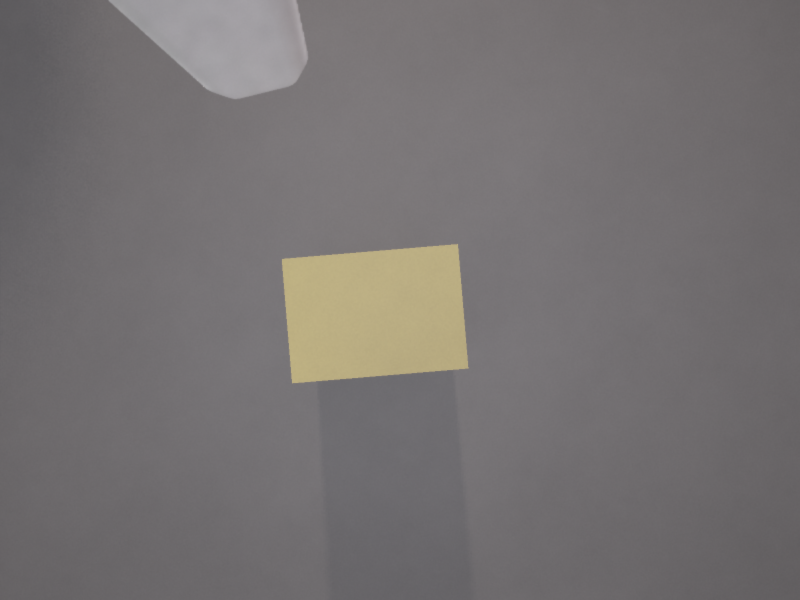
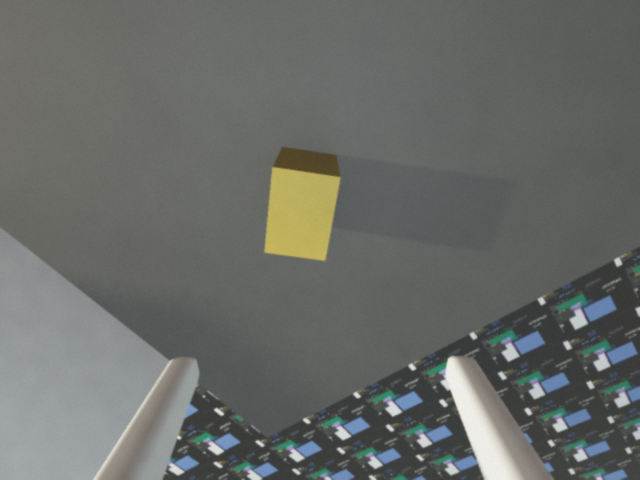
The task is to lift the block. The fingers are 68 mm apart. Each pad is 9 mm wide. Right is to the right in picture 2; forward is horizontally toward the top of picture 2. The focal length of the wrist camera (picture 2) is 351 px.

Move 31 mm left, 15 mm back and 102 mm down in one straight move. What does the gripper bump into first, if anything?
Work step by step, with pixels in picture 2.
Path of the gripper's tip: (322, 366) to (264, 244)
Height above the table: 160 mm to 57 mm
Nothing is in the way.
Answer: Nothing

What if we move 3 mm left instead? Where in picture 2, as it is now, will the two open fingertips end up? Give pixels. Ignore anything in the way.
(185, 366) and (434, 366)

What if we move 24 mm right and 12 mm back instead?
(289, 397) and (525, 397)
